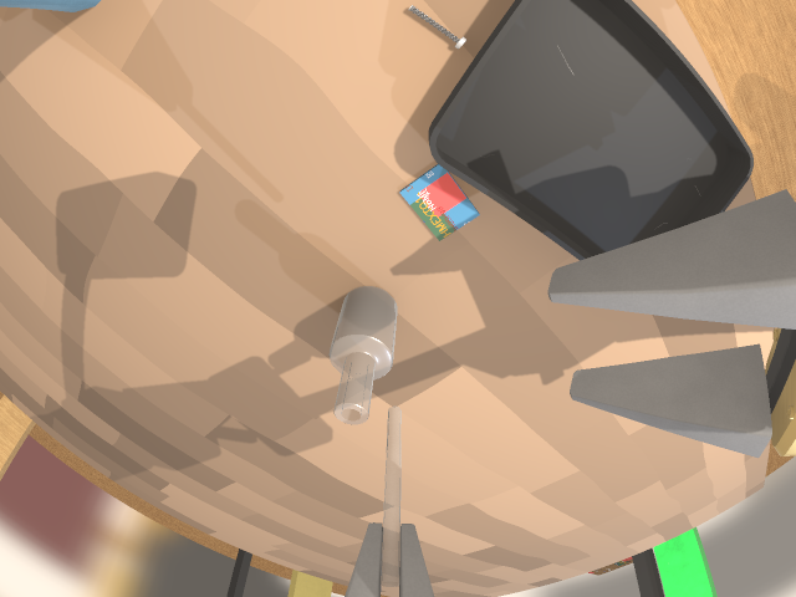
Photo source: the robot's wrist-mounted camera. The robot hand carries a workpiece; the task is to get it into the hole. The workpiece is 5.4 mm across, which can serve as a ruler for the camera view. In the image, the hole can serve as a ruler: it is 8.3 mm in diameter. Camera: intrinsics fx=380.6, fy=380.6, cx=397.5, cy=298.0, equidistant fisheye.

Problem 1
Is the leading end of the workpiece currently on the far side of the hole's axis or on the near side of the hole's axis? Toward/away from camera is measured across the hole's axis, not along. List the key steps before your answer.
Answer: Tip at (394, 410), hole at (351, 414)
Gap along the axis ≈ 1.4 mm
Pushed straight in, it lands at (395, 408)
Its miss has a component of 12.1 px to the near side
Scale that way ≈ 1.48 px/mm
Offset = 12.1 / 1.48 = 8.2 mm
Answer: near side

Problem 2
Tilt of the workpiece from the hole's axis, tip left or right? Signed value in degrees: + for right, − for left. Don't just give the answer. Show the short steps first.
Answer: Tip at (394, 410)
50 mm back along its center line: (391, 521)
If it were straight, that would be at (386, 528)
The difference has a component of 3.7 px right
At about 3.18 px/mm, that's 3.7 / 3.18 = 1.2 mm
Its tail end leans asin(1.2 / 50) = 1° that way, so its tip points left
Answer: -1

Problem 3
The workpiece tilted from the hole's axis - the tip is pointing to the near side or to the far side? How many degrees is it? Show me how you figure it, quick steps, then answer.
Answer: If it were straight, the workpiece would be seen about 52° from end-on
It's seen about 45° from end-on
Its tail end leans 52 - 45 = 7° to the near side, so its tip points to the far side
Answer: far side, 7°

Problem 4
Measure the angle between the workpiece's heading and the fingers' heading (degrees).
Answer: 3°

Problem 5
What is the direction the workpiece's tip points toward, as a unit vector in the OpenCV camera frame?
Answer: [0.01, -0.47, 0.88]
